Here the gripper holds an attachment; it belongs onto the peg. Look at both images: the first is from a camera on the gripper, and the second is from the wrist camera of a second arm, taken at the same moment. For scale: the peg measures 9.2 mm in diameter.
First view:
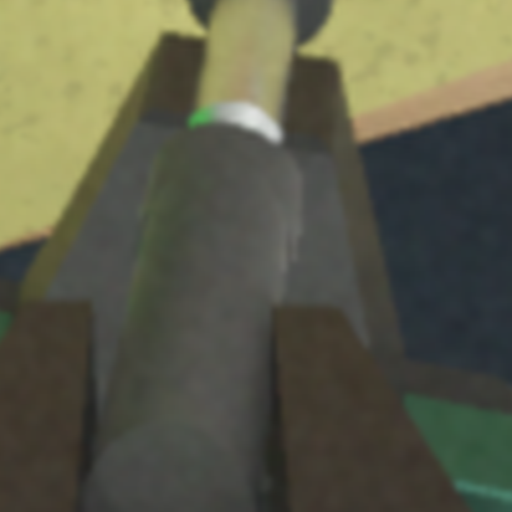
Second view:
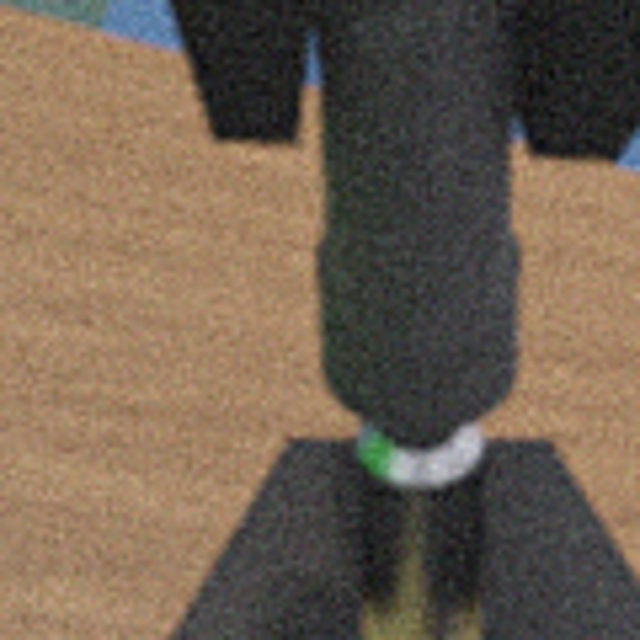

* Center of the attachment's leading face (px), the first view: [226, 180]
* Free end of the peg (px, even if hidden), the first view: [231, 149]
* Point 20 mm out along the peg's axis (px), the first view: [206, 291]
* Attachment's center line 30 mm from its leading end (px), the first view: [183, 430]
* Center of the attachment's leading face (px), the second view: [419, 366]
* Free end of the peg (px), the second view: [418, 422]
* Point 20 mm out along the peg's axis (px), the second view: [415, 195]
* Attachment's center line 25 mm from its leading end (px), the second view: [415, 63]
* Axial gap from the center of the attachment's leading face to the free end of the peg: 5.1 mm
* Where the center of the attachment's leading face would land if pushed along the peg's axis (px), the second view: [419, 420]
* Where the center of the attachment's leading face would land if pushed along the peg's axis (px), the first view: [232, 147]
